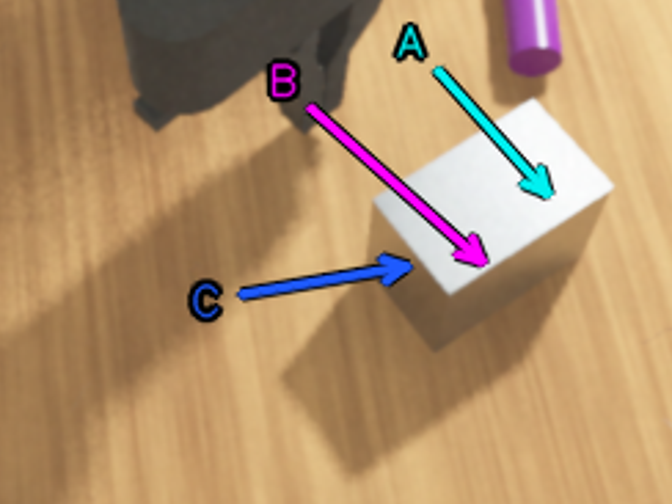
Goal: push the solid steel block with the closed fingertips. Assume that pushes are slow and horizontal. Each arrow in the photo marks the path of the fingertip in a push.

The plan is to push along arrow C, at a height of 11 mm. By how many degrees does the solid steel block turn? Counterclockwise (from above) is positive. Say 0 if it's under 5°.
0
